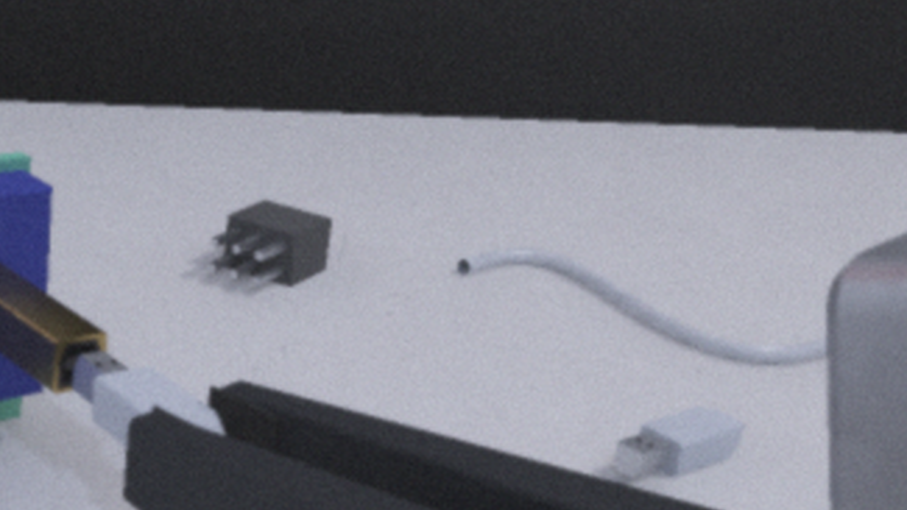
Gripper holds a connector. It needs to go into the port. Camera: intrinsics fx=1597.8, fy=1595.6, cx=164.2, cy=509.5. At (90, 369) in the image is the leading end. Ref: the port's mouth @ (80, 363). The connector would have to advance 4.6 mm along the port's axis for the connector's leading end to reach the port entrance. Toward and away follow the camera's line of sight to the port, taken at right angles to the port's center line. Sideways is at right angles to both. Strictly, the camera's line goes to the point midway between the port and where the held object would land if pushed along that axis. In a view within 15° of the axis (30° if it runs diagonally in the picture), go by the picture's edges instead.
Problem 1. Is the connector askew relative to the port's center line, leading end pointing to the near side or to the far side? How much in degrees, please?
Far side, 2°

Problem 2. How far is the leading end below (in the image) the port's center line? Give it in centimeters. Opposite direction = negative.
-0.02
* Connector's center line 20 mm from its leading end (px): (143, 409)
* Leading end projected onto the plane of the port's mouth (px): (78, 360)
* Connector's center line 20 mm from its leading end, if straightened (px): (146, 408)
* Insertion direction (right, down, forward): [-0.56, -0.43, 0.70]
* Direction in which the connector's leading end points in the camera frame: [-0.53, -0.44, 0.72]
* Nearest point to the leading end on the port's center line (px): (92, 371)
